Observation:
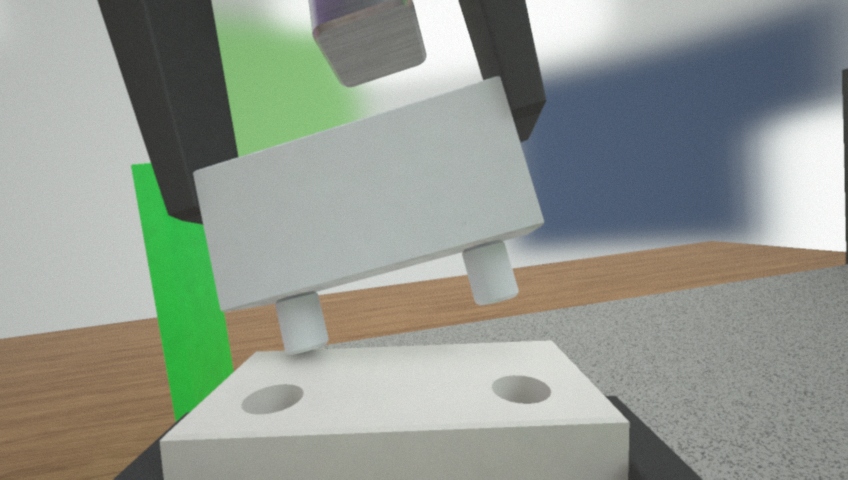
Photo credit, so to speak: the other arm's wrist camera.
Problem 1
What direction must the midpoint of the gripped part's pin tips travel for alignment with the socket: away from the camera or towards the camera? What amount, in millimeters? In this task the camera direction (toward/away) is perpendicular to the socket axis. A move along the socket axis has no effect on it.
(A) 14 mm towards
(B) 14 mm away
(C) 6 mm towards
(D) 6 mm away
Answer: A
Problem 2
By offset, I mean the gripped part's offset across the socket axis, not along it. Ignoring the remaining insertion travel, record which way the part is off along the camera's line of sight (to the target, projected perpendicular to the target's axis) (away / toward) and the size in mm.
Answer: Away, 14 mm
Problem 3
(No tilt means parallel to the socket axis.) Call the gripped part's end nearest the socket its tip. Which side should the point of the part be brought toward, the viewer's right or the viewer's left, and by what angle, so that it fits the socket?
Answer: The viewer's left, 12°
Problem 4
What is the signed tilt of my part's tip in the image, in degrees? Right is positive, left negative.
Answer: 12°
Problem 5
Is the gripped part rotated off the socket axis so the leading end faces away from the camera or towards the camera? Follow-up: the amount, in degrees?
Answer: towards, 13°
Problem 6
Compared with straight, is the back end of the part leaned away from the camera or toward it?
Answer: Away from the camera
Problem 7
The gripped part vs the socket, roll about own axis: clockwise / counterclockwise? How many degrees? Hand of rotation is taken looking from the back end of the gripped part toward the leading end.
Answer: clockwise, 6°
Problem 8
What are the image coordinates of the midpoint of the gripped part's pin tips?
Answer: [400, 325]
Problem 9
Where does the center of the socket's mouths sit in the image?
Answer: [397, 393]
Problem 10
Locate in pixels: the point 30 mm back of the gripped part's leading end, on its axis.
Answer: [359, 164]
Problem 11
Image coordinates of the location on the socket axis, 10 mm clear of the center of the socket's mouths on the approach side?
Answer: [394, 324]
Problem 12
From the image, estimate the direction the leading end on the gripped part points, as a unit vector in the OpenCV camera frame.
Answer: [0.26, 0.96, -0.11]
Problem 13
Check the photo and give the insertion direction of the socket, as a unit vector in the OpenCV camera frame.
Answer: [0.03, 0.99, 0.10]
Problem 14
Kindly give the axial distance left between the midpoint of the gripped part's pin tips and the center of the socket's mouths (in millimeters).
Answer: 5 mm
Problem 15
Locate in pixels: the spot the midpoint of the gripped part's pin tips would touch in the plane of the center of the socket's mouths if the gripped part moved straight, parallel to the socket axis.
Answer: [401, 354]
